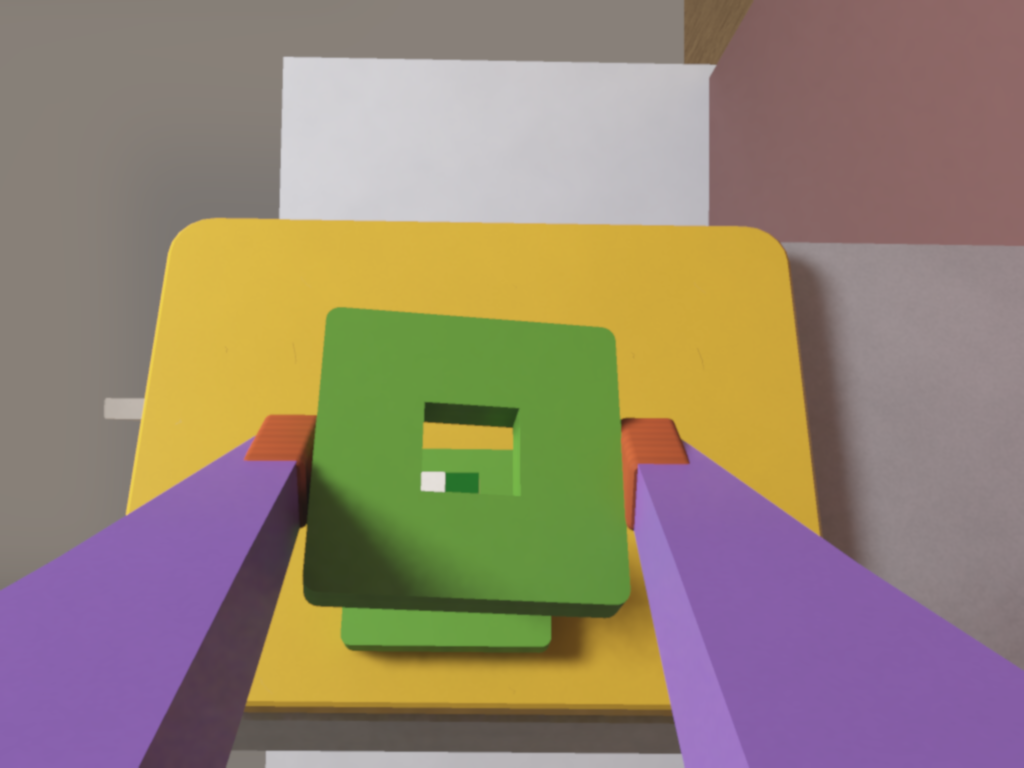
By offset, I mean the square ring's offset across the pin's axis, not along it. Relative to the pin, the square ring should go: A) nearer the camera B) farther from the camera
B

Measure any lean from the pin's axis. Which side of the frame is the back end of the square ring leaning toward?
Right

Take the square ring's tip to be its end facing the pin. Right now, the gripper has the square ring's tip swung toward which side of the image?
Left

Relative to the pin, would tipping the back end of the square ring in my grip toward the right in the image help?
No

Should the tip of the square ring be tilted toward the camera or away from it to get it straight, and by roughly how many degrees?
Away from the camera, 3.1°

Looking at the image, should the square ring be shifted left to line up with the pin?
Yes
